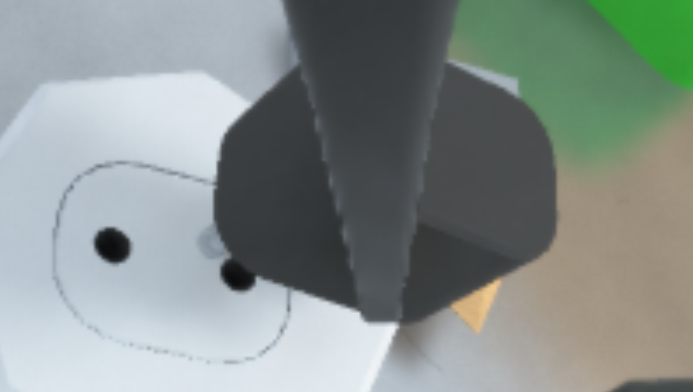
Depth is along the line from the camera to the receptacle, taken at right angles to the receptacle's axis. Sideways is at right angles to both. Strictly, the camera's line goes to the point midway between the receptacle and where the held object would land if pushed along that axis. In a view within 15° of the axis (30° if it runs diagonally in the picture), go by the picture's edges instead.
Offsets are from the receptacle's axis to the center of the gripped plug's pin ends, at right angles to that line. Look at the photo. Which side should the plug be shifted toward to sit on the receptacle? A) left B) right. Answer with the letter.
A

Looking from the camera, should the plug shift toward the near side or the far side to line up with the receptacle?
Near side

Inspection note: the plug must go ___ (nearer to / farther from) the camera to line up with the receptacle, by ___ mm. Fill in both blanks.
Nearer to, 7 mm

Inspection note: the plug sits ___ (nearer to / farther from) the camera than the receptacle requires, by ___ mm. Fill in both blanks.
Farther from, 7 mm

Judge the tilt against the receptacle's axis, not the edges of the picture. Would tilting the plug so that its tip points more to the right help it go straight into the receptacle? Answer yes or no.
yes
